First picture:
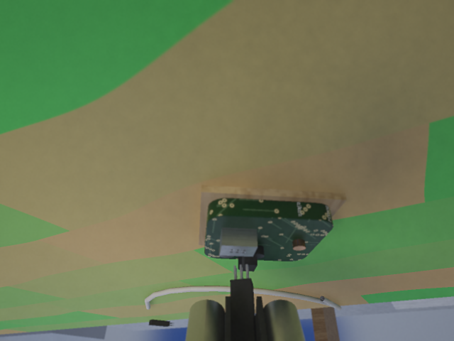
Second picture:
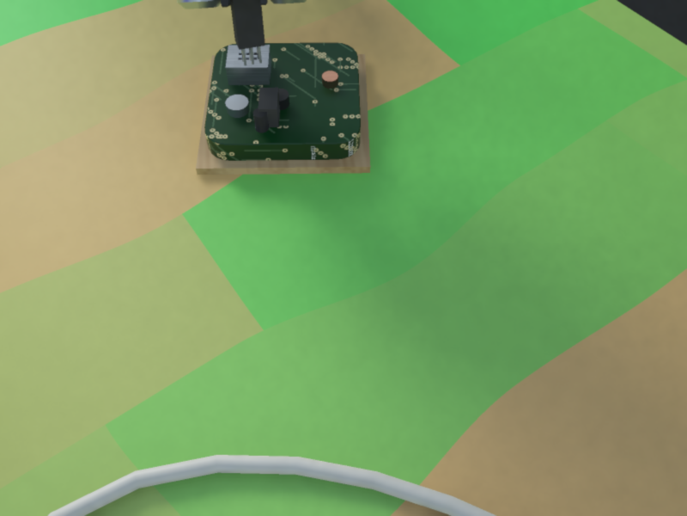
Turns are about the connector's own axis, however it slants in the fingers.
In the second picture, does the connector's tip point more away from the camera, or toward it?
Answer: Away
